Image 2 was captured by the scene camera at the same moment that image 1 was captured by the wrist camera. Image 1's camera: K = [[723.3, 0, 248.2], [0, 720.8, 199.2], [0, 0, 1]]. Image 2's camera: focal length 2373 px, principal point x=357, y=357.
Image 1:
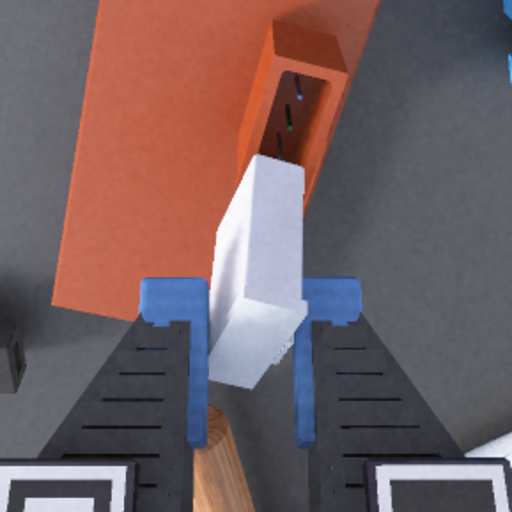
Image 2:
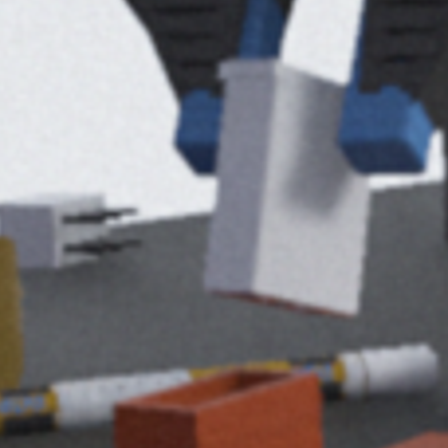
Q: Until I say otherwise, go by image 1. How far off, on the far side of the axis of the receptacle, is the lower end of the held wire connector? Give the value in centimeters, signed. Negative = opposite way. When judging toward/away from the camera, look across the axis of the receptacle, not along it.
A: +0.8
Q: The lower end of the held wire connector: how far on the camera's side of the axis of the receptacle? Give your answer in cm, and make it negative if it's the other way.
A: -0.8
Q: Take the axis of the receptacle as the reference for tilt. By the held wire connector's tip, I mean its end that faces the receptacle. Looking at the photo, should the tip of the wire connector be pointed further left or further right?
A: It should be pointed further left.
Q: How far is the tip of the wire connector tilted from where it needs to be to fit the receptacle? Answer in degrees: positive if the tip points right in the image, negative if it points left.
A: +5°
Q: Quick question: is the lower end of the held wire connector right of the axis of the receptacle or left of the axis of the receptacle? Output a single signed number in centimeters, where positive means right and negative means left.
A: -0.6
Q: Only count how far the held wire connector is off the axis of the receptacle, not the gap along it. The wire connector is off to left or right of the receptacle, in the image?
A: Left
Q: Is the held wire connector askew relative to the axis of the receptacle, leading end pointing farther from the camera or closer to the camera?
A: closer
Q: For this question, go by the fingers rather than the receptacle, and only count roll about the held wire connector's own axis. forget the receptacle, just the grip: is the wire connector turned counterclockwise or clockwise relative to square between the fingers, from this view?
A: clockwise
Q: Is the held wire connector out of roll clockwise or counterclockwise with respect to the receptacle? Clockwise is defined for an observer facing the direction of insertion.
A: clockwise
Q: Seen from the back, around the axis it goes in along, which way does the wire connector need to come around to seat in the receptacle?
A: Counterclockwise
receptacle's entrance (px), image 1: x=290, y=131
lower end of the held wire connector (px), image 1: x=258, y=200
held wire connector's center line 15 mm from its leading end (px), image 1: x=253, y=271
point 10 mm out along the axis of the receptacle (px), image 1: x=293, y=157
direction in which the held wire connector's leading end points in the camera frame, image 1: [0.06, -0.73, 0.68]
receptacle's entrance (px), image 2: x=217, y=387
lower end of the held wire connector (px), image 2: x=280, y=304
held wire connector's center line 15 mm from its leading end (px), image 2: x=293, y=186
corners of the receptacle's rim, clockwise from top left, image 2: x=134, y=401, x=240, y=369, x=296, y=374, x=192, y=406
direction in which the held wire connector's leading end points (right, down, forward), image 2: [-0.11, 0.99, -0.07]
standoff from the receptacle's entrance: 0.9 cm
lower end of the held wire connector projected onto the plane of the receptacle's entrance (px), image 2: x=284, y=375
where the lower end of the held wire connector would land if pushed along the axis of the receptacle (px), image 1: x=257, y=175
